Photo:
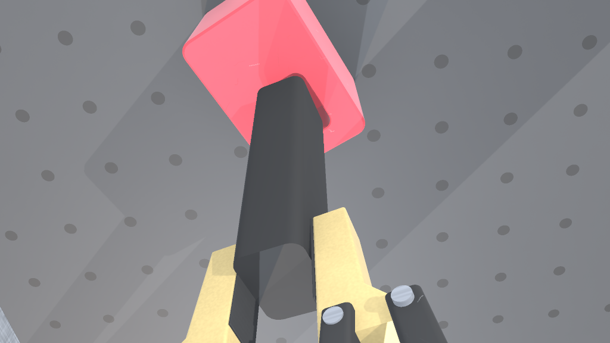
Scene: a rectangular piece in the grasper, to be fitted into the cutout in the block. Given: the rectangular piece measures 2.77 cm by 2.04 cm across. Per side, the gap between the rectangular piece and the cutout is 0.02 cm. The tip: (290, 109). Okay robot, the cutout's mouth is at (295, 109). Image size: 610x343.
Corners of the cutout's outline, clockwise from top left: (257, 95), (298, 70), (333, 123), (293, 146)
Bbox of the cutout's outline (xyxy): [257, 70, 333, 146]
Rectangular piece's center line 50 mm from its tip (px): (288, 184)
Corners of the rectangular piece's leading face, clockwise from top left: (253, 90), (300, 73), (325, 127), (281, 143)
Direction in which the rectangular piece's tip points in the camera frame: [0.00, -0.60, 0.80]
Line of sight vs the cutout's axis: 22 degrees
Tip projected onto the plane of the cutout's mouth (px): (290, 104)
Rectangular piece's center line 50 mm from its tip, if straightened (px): (288, 167)
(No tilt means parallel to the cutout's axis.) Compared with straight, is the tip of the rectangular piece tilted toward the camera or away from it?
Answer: The tip is tilted 8° toward the camera.
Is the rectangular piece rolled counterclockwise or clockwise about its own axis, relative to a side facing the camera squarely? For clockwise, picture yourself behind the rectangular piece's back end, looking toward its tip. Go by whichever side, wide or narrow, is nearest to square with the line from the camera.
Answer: Counterclockwise
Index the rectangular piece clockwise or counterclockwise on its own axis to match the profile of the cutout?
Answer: Counterclockwise
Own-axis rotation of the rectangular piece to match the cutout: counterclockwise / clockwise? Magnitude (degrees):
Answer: Counterclockwise, 10 degrees
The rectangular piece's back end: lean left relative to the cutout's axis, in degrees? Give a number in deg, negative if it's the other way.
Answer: 0
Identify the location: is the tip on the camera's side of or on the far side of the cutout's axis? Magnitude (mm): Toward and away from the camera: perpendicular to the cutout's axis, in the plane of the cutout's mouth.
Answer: Camera's side, 2.2 mm
